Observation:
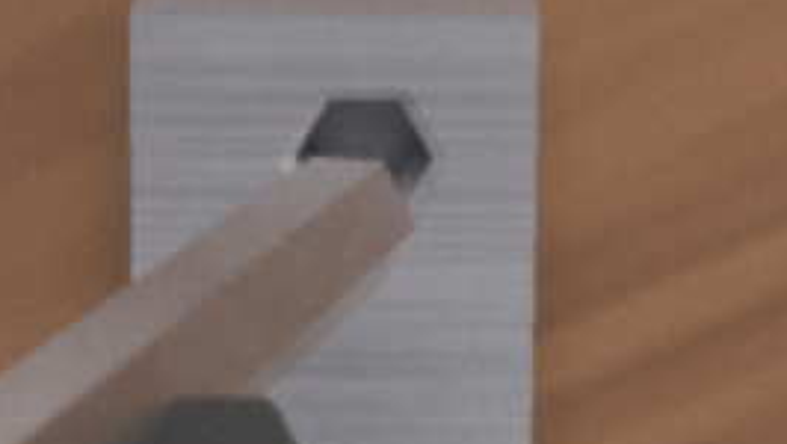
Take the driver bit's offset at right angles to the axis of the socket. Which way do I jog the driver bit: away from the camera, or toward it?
away
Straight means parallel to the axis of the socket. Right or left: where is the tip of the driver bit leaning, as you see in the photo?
right
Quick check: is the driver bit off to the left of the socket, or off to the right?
It's off to the left.
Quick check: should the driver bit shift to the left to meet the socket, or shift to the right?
It should shift to the right.
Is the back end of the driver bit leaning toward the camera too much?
Yes
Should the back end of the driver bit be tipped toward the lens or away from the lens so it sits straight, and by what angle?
Away from the lens, 4°
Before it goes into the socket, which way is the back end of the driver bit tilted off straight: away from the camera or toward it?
The back end is tilted 4° toward the camera.
